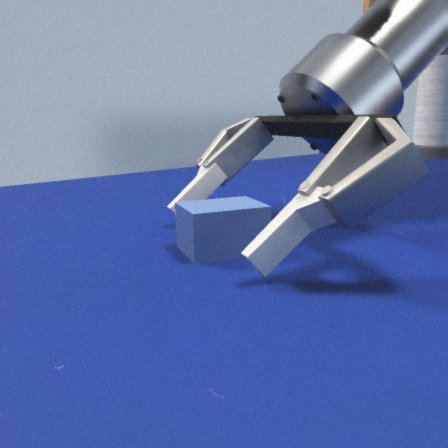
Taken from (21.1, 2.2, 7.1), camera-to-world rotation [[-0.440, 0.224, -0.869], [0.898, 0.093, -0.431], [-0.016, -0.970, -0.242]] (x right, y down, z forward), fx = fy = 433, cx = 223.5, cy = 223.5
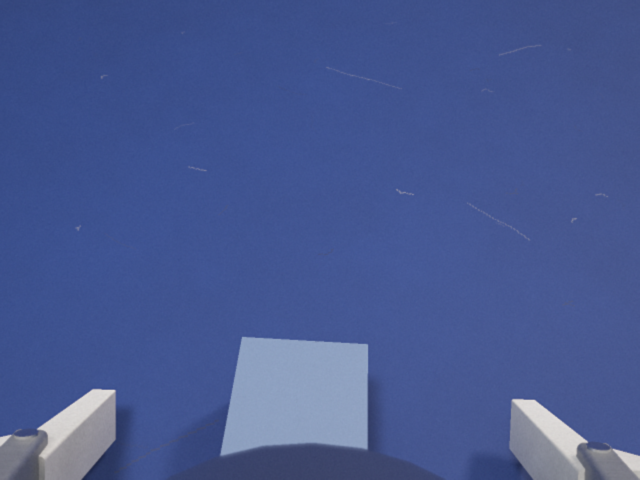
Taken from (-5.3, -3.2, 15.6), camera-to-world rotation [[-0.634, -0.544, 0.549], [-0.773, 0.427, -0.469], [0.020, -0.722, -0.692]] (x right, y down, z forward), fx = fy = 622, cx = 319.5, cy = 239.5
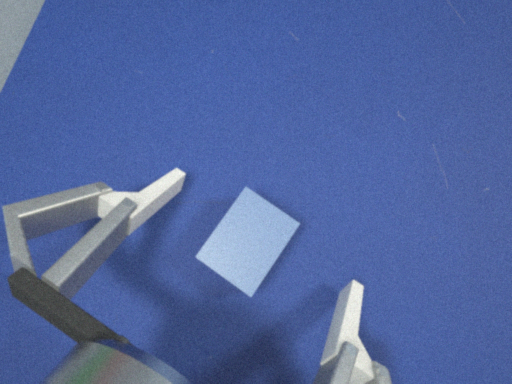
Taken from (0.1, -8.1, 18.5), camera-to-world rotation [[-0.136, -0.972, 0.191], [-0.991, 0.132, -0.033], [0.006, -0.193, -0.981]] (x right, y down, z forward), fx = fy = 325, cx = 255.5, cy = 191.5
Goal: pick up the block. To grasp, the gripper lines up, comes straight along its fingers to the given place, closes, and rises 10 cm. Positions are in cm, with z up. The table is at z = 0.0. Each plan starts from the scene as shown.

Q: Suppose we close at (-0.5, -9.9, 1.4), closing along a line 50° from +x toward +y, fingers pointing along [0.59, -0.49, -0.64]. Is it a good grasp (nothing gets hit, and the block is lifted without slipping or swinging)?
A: Yes.

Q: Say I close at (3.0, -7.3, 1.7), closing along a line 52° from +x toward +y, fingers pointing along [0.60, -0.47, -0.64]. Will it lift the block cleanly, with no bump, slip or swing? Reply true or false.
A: true

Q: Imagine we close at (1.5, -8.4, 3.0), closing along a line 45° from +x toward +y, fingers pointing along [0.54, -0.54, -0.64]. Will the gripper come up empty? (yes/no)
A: yes

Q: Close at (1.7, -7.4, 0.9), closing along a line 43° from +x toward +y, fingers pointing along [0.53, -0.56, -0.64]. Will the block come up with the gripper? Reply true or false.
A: true

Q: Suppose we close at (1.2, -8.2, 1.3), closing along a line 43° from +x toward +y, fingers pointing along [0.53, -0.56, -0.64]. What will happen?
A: It's held firmly, and lifts cleanly.

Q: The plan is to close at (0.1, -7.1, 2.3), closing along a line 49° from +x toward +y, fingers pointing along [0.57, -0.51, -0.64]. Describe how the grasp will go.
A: It's held firmly, and lifts cleanly.

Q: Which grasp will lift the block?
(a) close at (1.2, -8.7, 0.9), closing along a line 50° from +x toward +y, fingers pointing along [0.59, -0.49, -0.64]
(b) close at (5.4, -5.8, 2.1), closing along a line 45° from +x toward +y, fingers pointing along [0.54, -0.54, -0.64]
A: (a)
